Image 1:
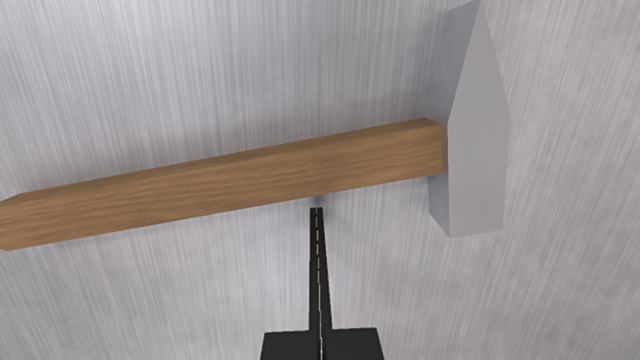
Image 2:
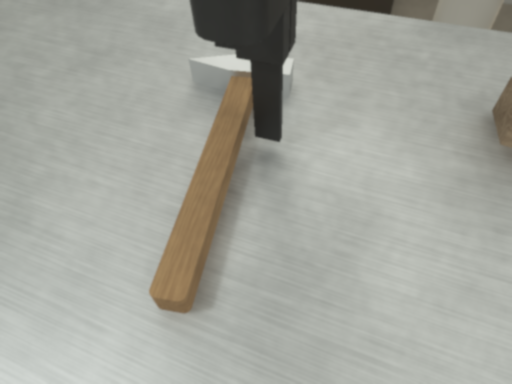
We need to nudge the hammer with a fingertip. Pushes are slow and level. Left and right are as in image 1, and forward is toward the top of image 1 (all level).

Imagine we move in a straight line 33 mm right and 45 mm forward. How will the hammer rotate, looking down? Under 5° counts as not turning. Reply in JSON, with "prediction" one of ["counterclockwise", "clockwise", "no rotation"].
{"prediction": "clockwise"}
